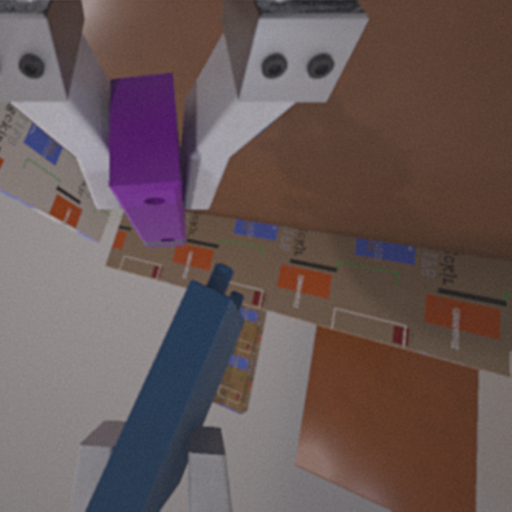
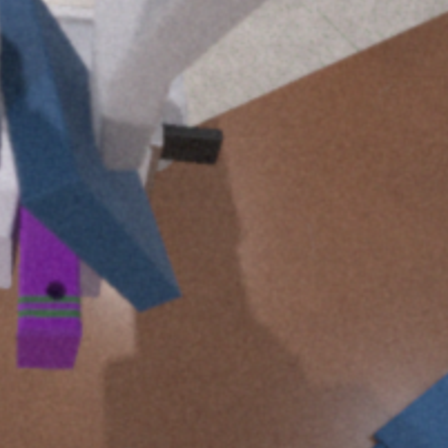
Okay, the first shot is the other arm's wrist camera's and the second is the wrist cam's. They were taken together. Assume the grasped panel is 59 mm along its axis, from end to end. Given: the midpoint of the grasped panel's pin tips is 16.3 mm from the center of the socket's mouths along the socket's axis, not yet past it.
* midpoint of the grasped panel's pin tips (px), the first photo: (233, 281)
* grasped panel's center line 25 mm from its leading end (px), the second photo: (99, 166)
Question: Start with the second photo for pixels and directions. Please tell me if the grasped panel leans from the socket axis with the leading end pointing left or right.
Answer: right
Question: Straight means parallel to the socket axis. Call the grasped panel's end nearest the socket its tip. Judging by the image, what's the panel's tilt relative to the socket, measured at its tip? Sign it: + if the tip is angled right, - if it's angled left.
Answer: 27°
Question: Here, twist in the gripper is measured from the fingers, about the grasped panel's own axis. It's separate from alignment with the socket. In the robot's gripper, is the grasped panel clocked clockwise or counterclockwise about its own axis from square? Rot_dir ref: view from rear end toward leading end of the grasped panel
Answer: counterclockwise
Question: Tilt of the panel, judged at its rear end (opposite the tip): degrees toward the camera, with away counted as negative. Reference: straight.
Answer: 8°
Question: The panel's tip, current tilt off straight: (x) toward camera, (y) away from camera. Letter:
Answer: y
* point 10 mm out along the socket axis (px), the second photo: (57, 202)
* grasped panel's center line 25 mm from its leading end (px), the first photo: (196, 367)
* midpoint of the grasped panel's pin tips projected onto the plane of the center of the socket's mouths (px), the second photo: (127, 246)
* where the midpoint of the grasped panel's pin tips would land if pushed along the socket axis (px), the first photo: (227, 226)
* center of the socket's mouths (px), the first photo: (162, 224)
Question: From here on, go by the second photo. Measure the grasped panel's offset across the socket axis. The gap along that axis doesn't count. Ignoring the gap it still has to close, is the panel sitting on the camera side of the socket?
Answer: Yes
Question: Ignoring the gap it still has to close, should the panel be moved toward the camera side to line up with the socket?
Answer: No
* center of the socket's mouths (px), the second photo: (55, 221)
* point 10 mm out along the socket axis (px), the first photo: (164, 258)
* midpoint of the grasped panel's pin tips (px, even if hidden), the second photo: (138, 216)
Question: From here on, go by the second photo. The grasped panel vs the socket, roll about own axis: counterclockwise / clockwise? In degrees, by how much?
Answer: 11° counterclockwise
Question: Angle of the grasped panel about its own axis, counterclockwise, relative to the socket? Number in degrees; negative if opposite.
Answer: 11
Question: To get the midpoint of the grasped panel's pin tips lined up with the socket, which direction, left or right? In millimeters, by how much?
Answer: 20.1 mm left
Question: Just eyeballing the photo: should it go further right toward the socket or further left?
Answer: It should go further left.
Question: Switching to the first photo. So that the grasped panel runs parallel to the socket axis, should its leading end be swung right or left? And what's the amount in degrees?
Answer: 29° left
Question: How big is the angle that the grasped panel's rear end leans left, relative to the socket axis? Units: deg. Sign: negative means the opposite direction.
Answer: 29
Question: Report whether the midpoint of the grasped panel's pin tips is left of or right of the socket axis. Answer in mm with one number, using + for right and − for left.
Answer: 18.8
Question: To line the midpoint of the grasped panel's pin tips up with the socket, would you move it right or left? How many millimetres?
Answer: 18.8 mm left
